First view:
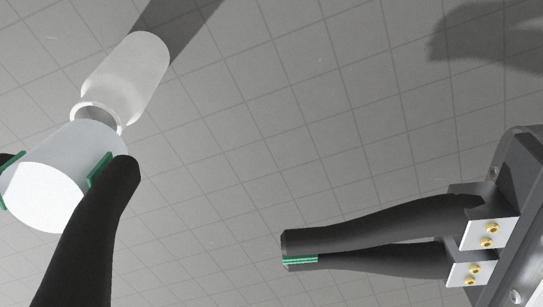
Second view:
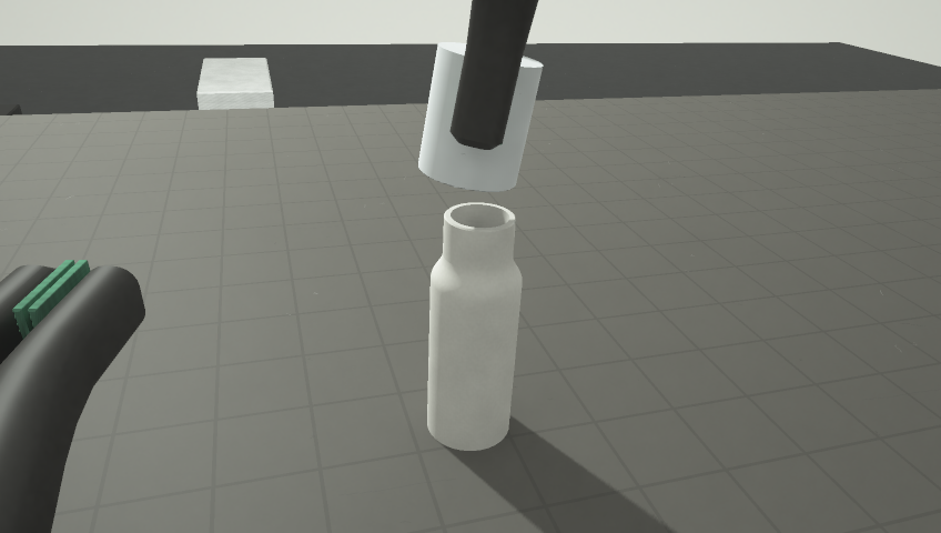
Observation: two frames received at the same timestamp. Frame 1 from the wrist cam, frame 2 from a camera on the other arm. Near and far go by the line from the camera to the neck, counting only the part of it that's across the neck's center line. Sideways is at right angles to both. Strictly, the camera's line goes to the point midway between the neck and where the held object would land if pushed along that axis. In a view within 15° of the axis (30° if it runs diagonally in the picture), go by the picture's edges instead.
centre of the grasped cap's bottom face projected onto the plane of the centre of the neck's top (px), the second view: x=465, y=218
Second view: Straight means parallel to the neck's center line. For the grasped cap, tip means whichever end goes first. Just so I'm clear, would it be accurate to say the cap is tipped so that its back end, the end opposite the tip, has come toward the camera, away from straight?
No
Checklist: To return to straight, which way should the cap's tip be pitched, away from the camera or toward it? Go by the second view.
The tip should be pitched 3.0° away from the camera.
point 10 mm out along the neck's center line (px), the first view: x=83, y=140
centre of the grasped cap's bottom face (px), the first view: x=93, y=150
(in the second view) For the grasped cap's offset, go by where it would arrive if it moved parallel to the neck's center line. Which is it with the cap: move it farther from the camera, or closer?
Move it farther from the camera, 2.3 mm.
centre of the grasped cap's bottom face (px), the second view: x=467, y=174
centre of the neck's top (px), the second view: x=480, y=215
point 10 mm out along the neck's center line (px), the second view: x=482, y=174
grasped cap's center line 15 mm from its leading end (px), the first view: x=67, y=175
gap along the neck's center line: 10.7 mm
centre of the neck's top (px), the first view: x=95, y=123
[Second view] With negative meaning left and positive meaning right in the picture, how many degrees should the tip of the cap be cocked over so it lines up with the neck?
8.1°
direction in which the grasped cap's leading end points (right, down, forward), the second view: [-0.19, 0.89, 0.41]
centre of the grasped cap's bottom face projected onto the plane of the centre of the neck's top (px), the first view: x=106, y=131
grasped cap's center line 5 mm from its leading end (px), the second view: x=471, y=153
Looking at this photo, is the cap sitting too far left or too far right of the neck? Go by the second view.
It's sitting too far left.
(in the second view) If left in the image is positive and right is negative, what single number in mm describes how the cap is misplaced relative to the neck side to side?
+3.5 mm
